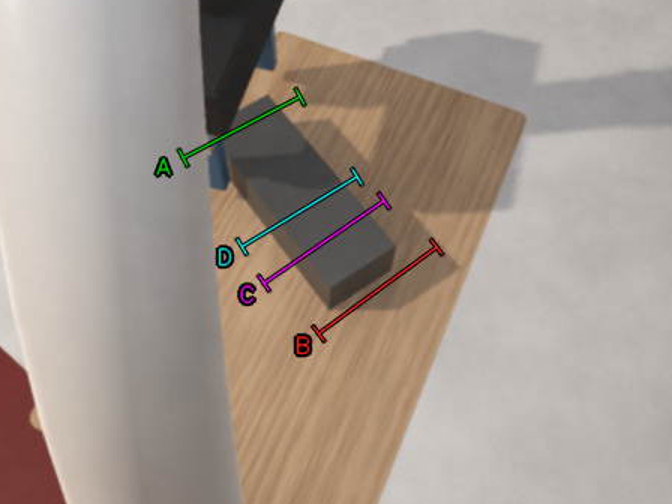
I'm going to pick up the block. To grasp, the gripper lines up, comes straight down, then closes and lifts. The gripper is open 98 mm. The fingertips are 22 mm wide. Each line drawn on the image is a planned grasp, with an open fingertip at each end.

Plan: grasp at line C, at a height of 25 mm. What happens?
It's held firmly, and lifts cleanly.
